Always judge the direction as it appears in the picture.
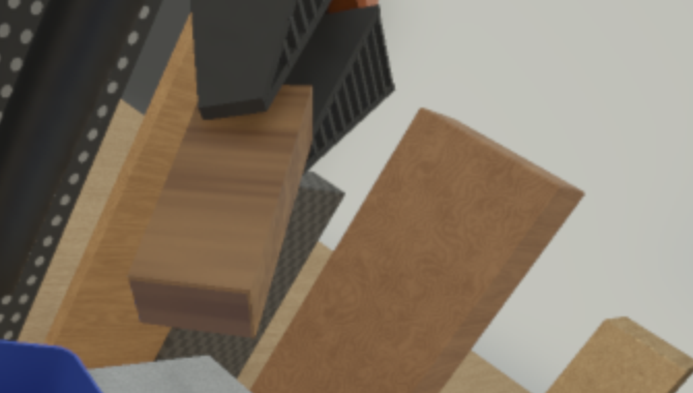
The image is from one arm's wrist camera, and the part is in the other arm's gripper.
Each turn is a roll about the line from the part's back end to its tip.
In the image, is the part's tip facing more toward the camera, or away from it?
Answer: Toward

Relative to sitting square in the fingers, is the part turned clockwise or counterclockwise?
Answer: Clockwise
